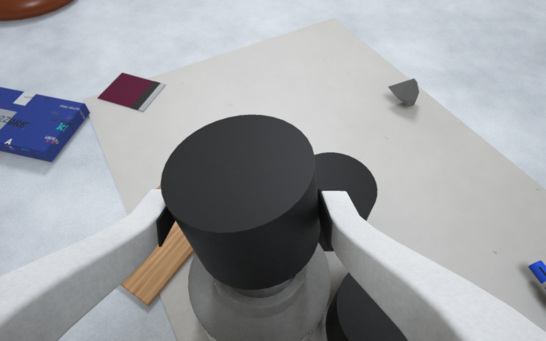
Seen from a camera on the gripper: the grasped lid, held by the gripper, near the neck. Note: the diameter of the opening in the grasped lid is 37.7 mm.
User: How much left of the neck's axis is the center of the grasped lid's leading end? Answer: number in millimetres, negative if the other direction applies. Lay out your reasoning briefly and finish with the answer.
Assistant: Lower end at (257,230), neck at (259,257)
Gap along the axis ≈ 17.4 mm
Pushed straight on, it lands at (258,251)
Its miss has a component of 0.9 px left
Scale that way ≈ 2.73 px/mm
Offset = 0.9 / 2.73 = 0.3 mm
Answer: 0.3
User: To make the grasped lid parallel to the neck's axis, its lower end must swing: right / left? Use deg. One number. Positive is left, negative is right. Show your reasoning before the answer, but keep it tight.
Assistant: Lower end at (257,230)
30 mm back along its center line: (238,170)
If it were straight, that would be at (255,177)
The difference has a component of 17.2 px left
At about 3.8 px/mm, that's 17.2 / 3.8 = 4.5 mm
Its tail end leans asin(4.5 / 30) = 9° that way, so its lower end points right
Answer: 9
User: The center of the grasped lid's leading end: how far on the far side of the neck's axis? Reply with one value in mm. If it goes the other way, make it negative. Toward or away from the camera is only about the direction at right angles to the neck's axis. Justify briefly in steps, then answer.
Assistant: Lower end at (257,230), neck at (259,257)
Gap along the axis ≈ 17.4 mm
Pushed straight on, it lands at (258,251)
Its miss has a component of 5.7 px farther from the camera
Scale that way ≈ 2.58 px/mm
Offset = 5.7 / 2.58 = 2.2 mm
Answer: 2.2
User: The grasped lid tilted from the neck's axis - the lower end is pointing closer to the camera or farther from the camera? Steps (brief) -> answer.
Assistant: If it were straight, the grasped lid would be seen about 27° from end-on
It's seen about 33° from end-on
Its tail end leans 33 - 27 = 6° farther from the camera, so its lower end points closer to the camera
Answer: Closer
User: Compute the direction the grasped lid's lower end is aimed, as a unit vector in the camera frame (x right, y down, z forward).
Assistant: [0.14, 0.66, 0.74]
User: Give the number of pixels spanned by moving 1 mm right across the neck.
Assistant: 2.7
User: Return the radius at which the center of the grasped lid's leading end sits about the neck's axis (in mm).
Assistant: 2.2 mm
